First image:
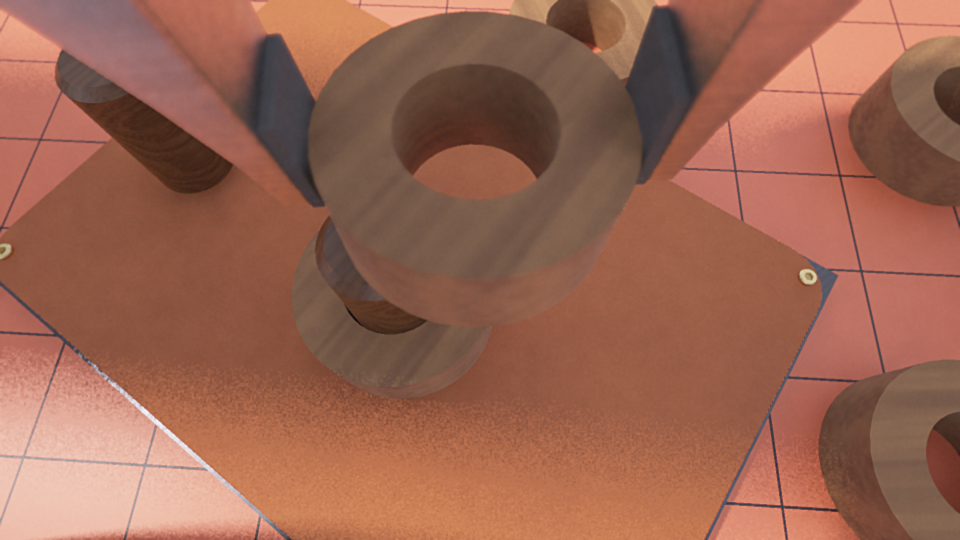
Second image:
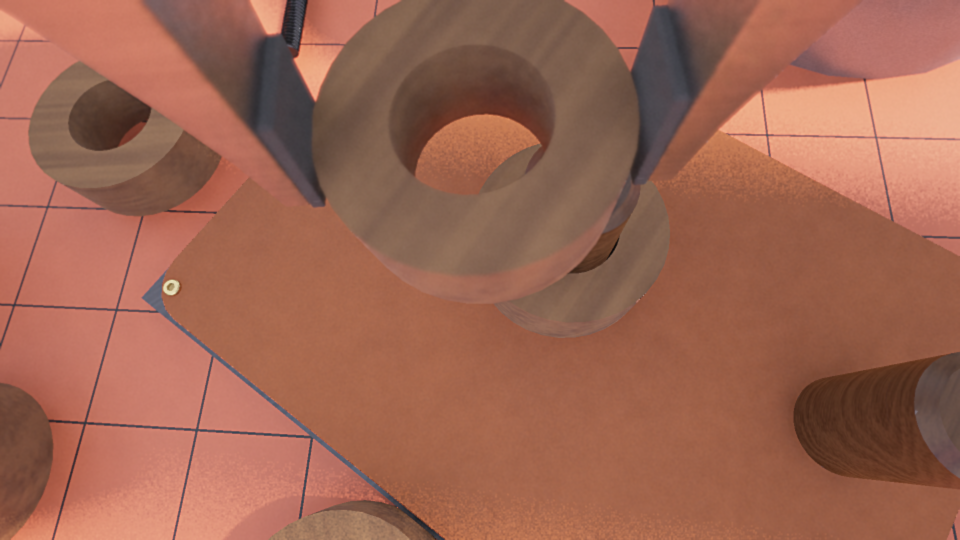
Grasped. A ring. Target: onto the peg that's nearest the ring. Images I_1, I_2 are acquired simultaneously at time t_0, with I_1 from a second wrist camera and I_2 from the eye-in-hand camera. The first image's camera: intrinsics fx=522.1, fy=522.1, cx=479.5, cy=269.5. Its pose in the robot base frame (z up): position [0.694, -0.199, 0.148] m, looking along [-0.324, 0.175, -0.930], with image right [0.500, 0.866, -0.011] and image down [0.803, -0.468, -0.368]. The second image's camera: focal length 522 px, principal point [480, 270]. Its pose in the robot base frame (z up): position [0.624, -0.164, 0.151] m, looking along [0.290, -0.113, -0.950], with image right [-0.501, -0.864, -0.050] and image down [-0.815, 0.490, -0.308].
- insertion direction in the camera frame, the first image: [0.01, 0.37, 0.93]
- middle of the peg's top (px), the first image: [372, 239]
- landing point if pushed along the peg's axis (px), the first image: [475, 222]
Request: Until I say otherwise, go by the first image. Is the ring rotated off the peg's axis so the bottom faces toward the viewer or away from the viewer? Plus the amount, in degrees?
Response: 2 deg toward
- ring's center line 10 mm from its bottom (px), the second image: [475, 143]
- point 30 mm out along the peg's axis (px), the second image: [619, 52]
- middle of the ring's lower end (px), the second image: [481, 174]
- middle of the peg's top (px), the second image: [583, 176]
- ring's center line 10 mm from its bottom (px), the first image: [475, 160]
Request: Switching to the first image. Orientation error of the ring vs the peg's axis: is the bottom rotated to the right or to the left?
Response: left
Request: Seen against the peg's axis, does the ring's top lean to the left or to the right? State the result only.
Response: right
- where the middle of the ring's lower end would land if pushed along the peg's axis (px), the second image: [483, 195]
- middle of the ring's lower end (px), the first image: [474, 200]
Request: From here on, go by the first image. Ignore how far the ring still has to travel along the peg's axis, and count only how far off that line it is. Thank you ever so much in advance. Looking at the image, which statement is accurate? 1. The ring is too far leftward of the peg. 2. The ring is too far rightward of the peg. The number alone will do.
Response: 2
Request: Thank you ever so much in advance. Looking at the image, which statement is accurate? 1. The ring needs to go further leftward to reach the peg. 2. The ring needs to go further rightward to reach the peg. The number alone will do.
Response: 1
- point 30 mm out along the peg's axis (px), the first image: [317, 125]
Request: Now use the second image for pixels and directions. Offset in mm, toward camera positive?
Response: 5.2 mm
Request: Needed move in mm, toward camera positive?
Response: -5.2 mm
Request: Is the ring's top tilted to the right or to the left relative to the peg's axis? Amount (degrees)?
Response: 1 deg left
